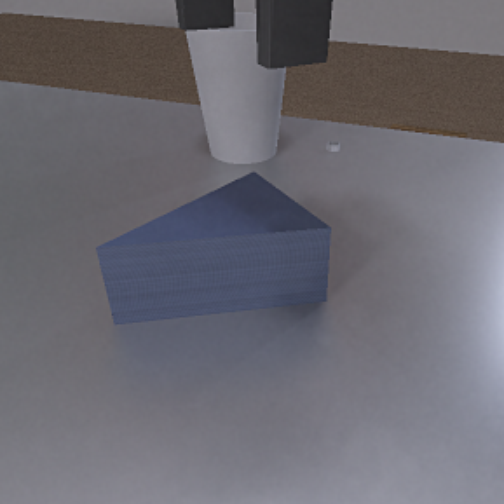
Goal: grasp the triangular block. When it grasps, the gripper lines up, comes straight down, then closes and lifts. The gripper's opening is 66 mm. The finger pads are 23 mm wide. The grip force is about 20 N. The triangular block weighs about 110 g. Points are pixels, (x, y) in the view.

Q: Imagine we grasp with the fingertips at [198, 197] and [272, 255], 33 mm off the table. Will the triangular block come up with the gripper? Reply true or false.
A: true
